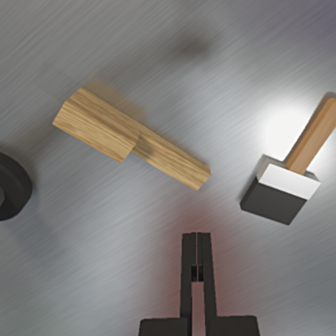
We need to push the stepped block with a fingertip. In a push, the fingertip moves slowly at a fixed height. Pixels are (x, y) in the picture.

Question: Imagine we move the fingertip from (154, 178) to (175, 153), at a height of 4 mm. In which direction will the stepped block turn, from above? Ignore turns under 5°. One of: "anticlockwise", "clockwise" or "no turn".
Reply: anticlockwise
